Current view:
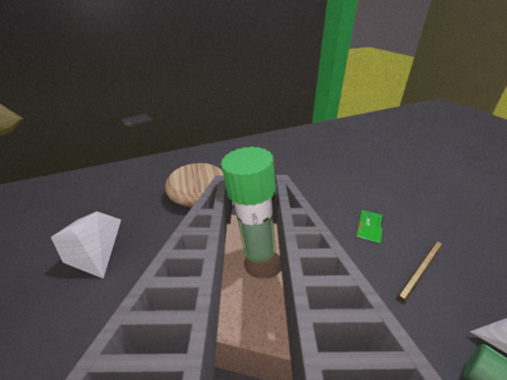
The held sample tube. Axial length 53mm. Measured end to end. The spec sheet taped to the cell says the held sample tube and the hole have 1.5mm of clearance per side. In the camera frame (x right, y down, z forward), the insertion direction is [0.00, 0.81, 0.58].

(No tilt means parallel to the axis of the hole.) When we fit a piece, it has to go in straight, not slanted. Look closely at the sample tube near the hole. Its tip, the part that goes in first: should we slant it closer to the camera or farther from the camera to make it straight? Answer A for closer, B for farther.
A
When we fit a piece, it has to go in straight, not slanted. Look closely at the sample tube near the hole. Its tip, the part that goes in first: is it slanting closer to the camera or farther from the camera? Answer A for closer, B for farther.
B
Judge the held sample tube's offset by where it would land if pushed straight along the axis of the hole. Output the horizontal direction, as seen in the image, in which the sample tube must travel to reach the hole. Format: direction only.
right
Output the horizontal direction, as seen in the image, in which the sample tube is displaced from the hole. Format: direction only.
left
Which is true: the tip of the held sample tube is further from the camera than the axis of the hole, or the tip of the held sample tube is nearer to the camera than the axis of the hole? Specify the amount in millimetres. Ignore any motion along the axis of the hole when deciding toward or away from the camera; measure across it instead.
Further, 4.4 mm
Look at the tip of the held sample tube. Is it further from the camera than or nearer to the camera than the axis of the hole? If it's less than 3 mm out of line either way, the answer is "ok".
Further
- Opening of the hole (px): (263, 263)
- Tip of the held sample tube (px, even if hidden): (259, 250)
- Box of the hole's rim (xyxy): [244, 248, 282, 279]
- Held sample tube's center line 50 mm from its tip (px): (248, 167)
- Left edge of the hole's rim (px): (244, 262)
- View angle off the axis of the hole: 40 deg
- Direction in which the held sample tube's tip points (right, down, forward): [0.11, 0.79, 0.60]
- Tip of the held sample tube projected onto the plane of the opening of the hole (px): (259, 256)
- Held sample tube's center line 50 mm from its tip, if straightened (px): (261, 164)
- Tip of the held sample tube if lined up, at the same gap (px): (263, 257)
